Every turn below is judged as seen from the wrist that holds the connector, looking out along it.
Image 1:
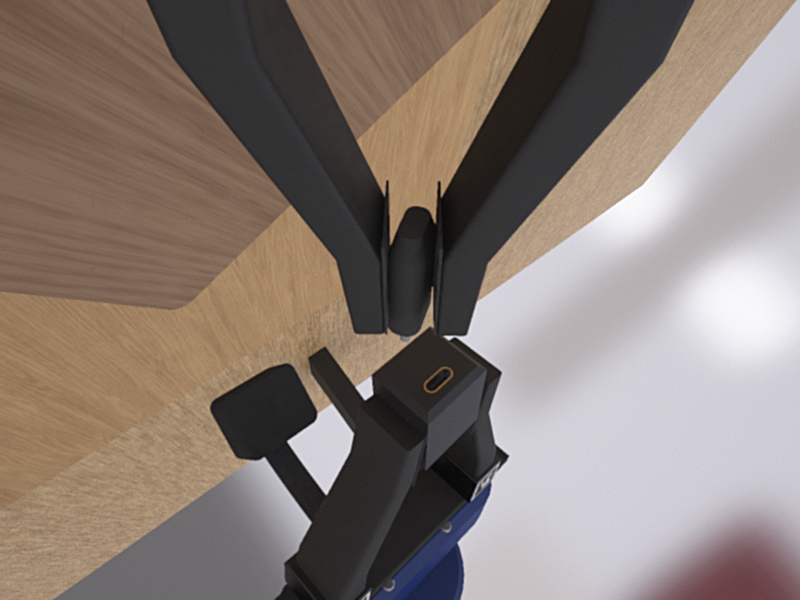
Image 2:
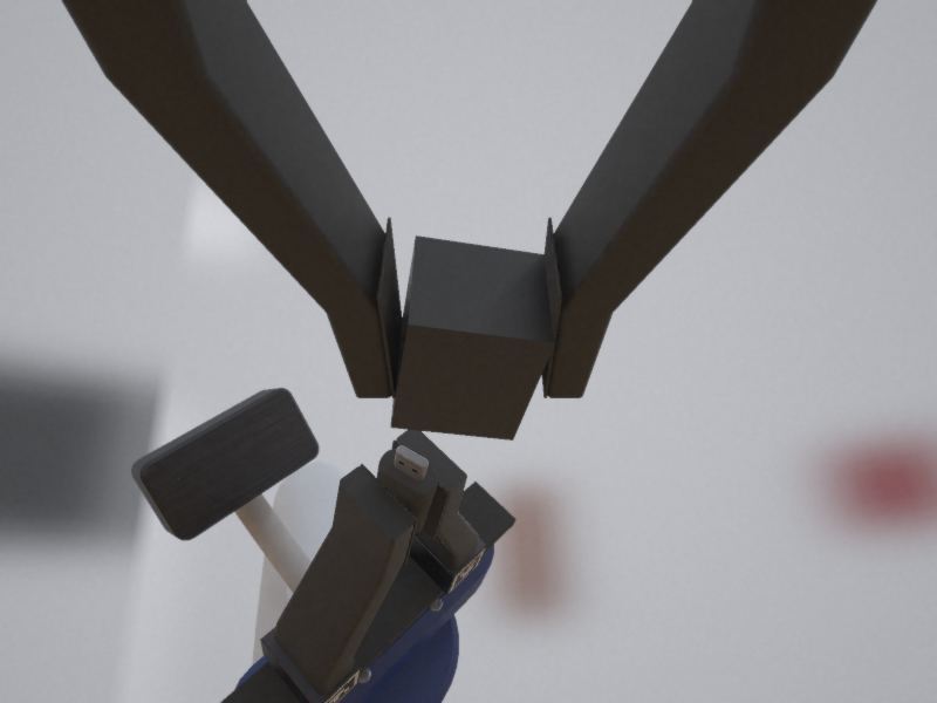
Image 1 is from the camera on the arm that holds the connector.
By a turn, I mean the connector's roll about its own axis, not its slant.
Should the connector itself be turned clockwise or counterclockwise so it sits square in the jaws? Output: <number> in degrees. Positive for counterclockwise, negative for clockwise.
17

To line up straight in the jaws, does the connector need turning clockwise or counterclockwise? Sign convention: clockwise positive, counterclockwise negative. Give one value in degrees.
-17
